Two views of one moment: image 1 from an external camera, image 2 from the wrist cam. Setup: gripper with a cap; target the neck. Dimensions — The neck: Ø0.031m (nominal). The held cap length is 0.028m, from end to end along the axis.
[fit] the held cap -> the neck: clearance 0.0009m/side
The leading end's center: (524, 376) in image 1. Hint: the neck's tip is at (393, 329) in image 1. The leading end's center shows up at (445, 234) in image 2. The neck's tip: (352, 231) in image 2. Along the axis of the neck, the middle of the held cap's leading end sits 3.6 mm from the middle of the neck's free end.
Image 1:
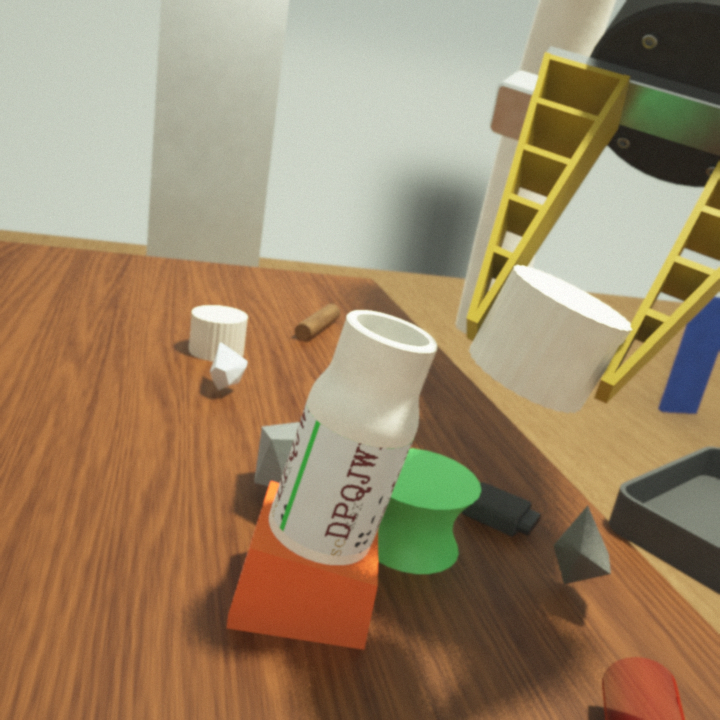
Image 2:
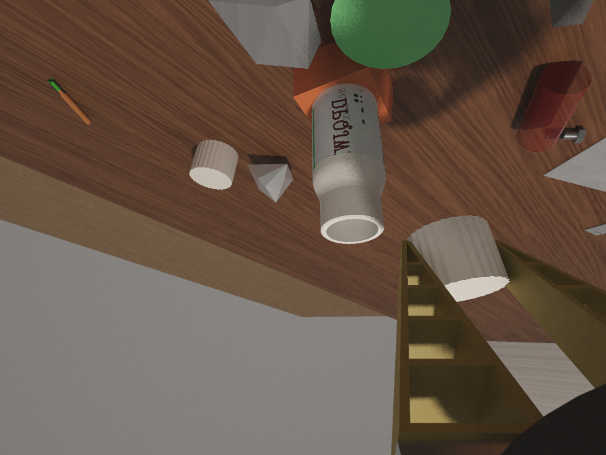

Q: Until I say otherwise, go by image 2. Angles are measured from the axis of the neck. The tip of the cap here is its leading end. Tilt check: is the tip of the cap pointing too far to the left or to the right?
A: left
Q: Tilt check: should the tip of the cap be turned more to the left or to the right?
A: right
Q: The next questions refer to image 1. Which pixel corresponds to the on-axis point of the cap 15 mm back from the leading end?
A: (549, 334)
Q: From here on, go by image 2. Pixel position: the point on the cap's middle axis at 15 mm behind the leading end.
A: (455, 264)
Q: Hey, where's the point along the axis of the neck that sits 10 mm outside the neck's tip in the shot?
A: (353, 249)
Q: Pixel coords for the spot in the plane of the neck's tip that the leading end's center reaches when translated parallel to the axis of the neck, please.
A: (444, 227)
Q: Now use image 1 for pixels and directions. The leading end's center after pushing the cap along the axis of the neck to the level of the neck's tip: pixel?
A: (519, 387)
